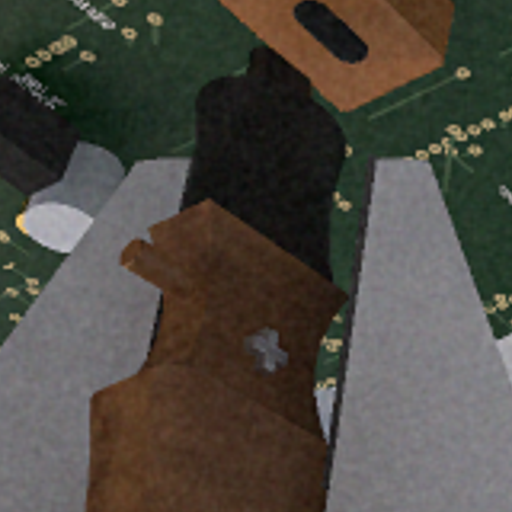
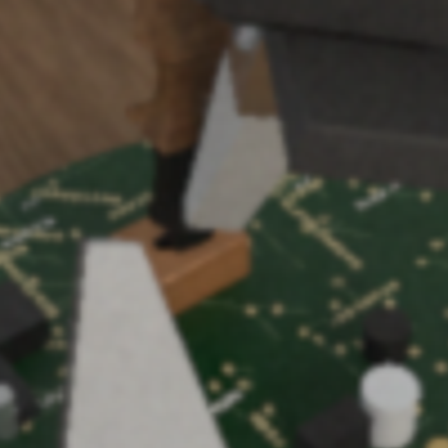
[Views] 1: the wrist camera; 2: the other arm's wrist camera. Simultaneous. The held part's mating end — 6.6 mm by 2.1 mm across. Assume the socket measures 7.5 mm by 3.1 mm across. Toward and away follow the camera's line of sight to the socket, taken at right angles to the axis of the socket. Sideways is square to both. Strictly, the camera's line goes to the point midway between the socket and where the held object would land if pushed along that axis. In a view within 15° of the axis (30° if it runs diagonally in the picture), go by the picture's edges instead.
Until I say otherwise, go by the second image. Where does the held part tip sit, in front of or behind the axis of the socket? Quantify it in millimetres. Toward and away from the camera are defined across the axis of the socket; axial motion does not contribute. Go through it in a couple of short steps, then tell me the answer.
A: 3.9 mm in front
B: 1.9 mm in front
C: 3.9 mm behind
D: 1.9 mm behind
The second image: tip at [192, 243], socket at [177, 235]
The first image: tip at [281, 68], socket at [331, 32]
Let g be the gap along the axis, d the offset away from the second image's camera, and s the offset to the right in the second image
s ≈ 2.0 mm
In the second image it looks -1.1 mm out along the axis: 0.7 g + 0.72 d = -1.1
In the first image it looks -3.1 mm across the axis (right is positive): 0.95 d + 0.32 s = -3.1
Solving: g = 2.5 mm, d = -3.9 mm
=> A
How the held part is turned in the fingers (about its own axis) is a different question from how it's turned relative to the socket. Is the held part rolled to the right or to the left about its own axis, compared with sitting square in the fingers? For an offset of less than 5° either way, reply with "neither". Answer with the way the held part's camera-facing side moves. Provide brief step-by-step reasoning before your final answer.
Across its tip, its midline runs from [172, 251] to [212, 234]
Square in the fingers, that would run from [168, 243] to [216, 242]
So it's rolled about 30° to the right
=> Right
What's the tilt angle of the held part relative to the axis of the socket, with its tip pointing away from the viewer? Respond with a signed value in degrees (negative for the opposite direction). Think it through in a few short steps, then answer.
If it were straight, the held part would be seen about 44° from end-on
It's seen about 49° from end-on
Its tail end leans 49 - 44 = 5° away from the viewer, so its tip points toward the viewer
=> -5
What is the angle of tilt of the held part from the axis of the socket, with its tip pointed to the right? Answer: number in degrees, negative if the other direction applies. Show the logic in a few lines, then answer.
Tip at [192, 243]
30 mm back along its center line: [205, 60]
If it were straight, that would be at [186, 72]
The difference has a component of 19.4 px to the right
At about 8.16 px/mm, that's 19.4 / 8.16 = 2.4 mm
Its tail end leans asin(2.4 / 30) = 5° that way, so its tip points to the left
=> -5
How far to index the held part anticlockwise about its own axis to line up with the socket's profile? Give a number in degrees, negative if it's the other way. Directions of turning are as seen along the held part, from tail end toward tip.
1
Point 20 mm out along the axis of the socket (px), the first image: [282, 206]
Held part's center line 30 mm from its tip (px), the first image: [236, 372]
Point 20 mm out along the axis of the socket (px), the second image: [172, 128]
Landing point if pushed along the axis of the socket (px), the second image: [193, 255]
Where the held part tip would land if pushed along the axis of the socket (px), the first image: [287, 47]
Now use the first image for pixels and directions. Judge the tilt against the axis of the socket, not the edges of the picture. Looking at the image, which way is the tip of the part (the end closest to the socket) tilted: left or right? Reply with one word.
left
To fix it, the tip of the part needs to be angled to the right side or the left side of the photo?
It needs to be angled to the right side.
